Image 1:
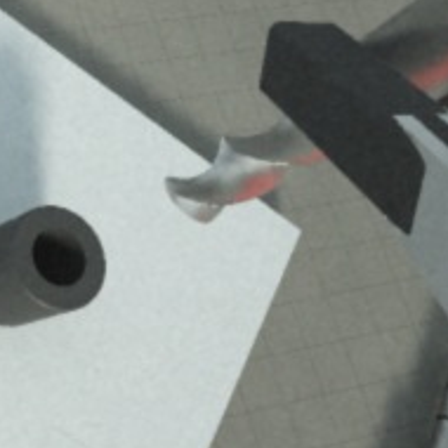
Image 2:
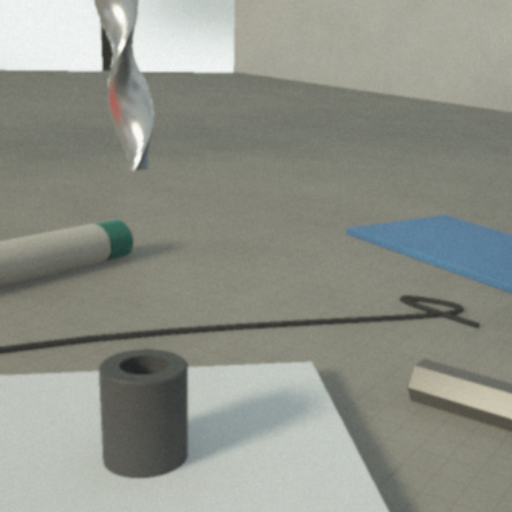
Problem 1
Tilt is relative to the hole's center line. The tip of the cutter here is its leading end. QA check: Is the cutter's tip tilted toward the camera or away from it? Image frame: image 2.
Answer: The tip is tilted 9.5° toward the camera.

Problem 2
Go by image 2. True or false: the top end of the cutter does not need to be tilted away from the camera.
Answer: True

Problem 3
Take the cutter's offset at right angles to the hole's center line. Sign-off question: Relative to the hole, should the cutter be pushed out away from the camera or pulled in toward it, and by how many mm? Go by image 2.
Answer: In toward the camera, 1 mm

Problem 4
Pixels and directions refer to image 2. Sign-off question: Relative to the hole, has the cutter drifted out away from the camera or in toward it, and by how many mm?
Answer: Out away from the camera, 1 mm

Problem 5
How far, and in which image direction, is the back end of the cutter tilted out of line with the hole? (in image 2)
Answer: 6.3° to the left

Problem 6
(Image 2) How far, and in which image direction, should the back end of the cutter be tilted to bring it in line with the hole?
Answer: 6.3° to the right
